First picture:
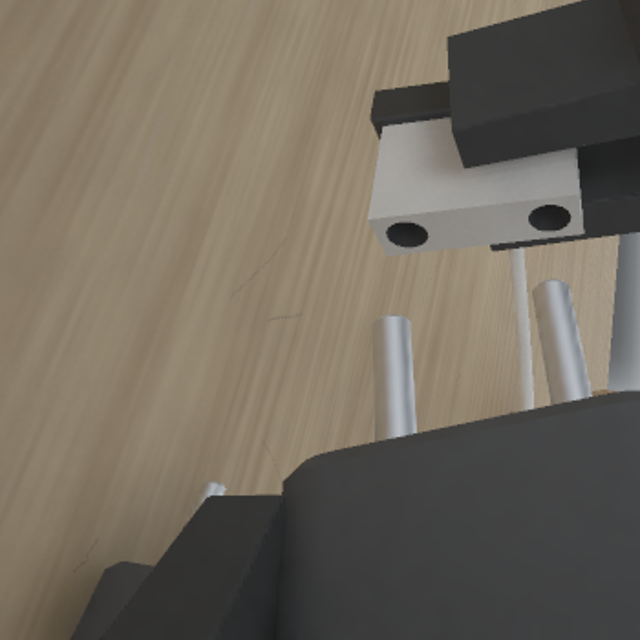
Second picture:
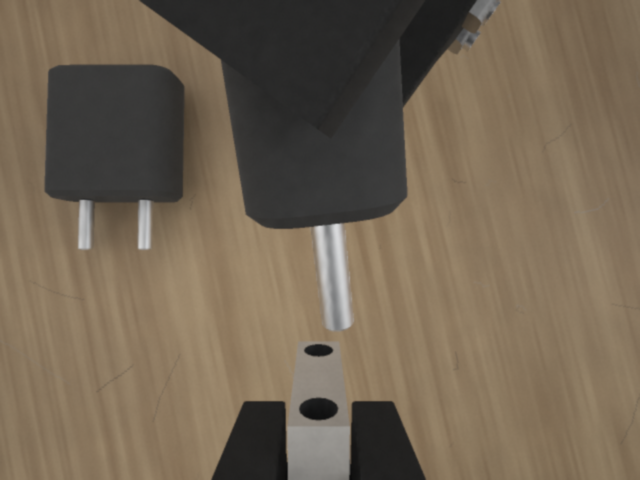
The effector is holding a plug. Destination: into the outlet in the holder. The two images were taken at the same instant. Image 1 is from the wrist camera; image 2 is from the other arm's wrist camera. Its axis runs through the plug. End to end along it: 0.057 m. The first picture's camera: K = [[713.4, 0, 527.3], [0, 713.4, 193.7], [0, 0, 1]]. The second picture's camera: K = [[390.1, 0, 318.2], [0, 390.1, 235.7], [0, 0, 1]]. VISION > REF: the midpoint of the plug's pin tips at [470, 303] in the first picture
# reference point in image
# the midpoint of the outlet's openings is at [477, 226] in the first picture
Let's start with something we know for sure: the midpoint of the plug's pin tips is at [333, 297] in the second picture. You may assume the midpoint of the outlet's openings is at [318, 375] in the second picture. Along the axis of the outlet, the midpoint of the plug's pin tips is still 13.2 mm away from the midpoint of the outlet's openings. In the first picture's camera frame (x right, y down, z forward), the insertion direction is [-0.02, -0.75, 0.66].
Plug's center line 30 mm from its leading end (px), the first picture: [503, 595]
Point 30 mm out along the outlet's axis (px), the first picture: [470, 455]
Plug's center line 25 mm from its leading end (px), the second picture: [316, 137]
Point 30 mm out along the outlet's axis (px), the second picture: [318, 192]
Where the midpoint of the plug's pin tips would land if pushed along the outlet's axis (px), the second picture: [333, 374]
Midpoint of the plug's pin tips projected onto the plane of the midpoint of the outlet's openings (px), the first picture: [473, 215]
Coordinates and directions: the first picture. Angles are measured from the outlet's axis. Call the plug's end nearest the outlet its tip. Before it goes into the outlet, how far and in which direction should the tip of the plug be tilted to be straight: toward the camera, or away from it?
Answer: 5° away from the camera
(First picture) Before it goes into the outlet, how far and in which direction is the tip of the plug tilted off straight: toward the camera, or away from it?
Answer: 5° toward the camera
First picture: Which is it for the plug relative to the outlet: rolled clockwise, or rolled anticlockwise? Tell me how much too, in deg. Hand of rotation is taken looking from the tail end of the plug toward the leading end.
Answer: Anticlockwise, 1°
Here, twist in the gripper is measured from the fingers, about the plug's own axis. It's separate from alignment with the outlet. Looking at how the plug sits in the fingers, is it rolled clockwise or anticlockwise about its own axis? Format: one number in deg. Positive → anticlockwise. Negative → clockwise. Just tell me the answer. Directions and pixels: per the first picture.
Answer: 11
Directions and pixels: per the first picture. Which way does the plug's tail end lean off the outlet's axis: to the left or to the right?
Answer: Right
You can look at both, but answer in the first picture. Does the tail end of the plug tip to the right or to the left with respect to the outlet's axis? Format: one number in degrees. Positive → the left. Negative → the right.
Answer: -8
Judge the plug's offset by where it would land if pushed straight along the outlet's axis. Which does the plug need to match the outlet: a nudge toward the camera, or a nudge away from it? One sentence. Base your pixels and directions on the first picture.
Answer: It needs a nudge away from the camera.
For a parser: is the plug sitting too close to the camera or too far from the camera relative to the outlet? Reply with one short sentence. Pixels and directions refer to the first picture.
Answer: It is too close to the camera.
